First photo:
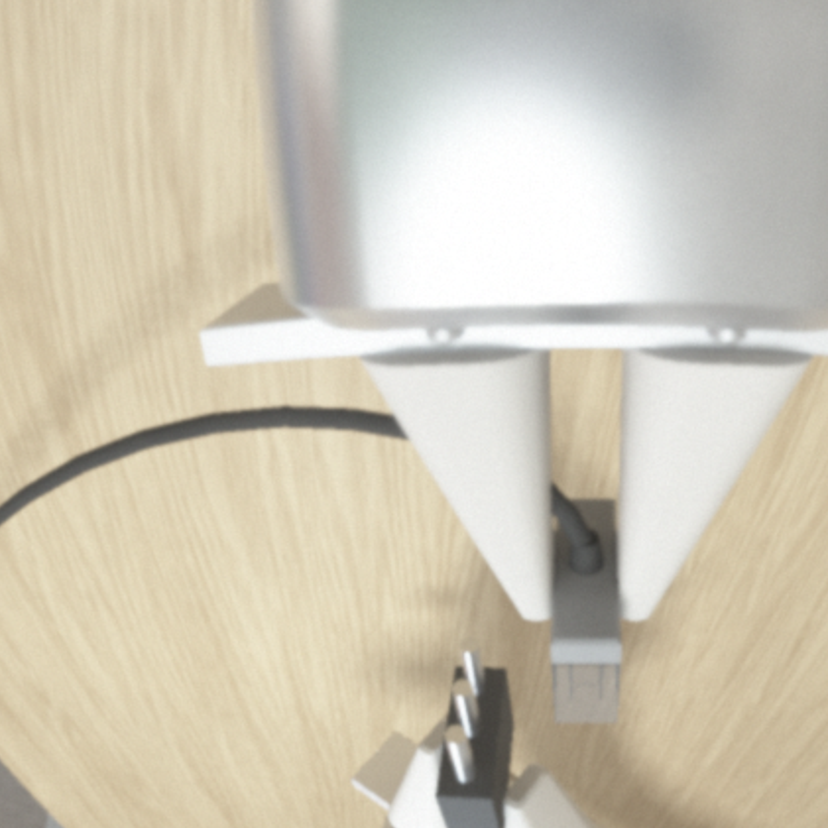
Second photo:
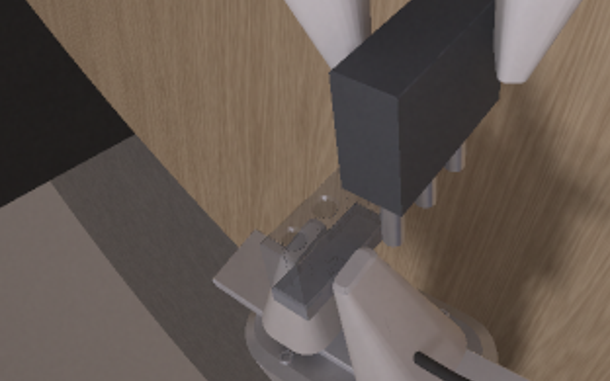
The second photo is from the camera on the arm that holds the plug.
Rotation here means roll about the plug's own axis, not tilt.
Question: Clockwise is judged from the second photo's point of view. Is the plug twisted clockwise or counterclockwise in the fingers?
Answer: Clockwise
